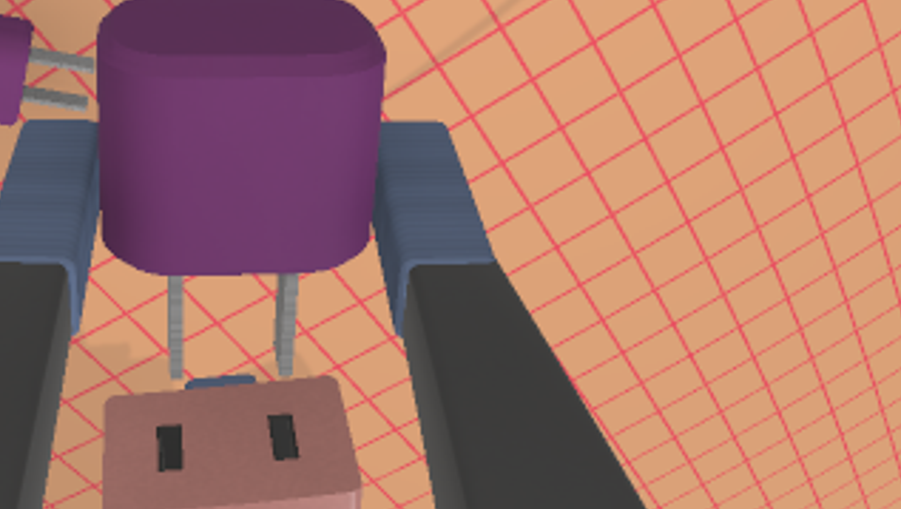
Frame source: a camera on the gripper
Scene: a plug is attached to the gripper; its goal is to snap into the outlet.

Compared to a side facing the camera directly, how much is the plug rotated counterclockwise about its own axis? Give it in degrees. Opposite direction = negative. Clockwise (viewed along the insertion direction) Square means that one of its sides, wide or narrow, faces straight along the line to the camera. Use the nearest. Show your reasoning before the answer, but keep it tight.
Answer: Across its tip, its midline runs from [169, 365] to [288, 362]
Square to the camera, that would run from [169, 361] to [289, 365]
So it's rolled about 6° counterclockwise
Final answer: 6
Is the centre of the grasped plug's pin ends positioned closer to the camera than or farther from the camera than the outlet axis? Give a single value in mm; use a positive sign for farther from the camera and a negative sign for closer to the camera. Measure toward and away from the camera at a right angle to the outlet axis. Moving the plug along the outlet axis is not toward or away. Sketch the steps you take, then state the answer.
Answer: Tip at [229, 363], outlet at [226, 442]
Gap along the axis ≈ 2.2 mm
Pushed straight in, it lands at [230, 378]
Its miss has a component of 63.6 px farther from the camera
Scale that way ≈ 5.64 px/mm
Offset = 63.6 / 5.64 = 11.3 mm
Final answer: 11.3
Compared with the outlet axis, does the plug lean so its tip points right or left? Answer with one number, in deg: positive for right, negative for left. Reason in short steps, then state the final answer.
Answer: Tip at [229, 363]
30 mm back along its center line: [236, 137]
If it were straight, that would be at [211, 142]
The difference has a component of 25.9 px right
At about 9.48 px/mm, that's 25.9 / 9.48 = 2.7 mm
Its rear end leans asin(2.7 / 30) = 5° that way, so its tip points left
Final answer: -5
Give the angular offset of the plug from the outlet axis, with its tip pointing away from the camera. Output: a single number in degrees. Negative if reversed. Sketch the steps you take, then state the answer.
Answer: If it were straight, the plug would be seen about 51° from end-on
It's seen about 53° from end-on
Its rear end leans 53 - 51 = 2° farther from the camera, so its tip points closer to the camera
Final answer: -2
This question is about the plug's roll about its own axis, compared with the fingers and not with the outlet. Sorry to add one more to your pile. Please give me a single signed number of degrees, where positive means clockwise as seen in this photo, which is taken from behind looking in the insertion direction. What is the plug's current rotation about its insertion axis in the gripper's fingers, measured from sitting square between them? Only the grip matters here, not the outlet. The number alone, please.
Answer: -4
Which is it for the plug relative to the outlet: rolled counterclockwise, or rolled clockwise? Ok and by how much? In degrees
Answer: 0°
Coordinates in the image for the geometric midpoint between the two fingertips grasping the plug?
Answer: [234, 156]
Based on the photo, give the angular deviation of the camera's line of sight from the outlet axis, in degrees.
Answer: 47
